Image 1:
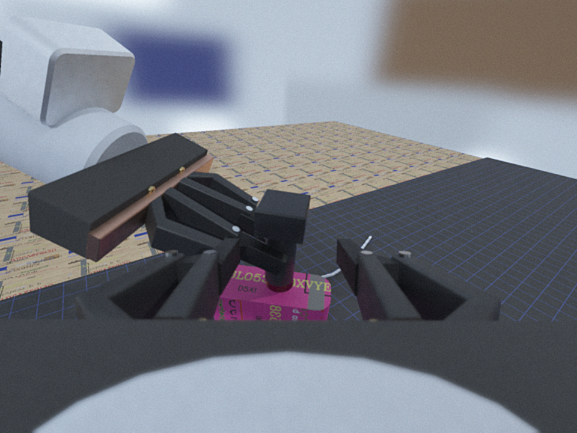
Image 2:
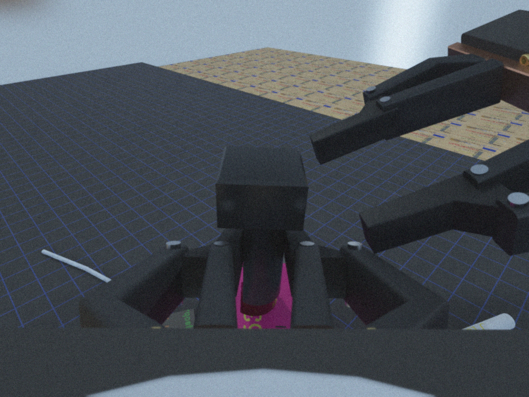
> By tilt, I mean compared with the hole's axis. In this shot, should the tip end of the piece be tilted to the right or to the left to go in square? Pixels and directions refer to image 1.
It should be tilted to the right.
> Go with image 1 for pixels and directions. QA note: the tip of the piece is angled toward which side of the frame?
Left
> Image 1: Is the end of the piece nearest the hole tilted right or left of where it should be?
left
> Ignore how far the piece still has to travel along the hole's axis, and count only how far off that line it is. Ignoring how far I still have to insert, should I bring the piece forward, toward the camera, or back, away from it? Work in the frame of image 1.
I should bring it back.
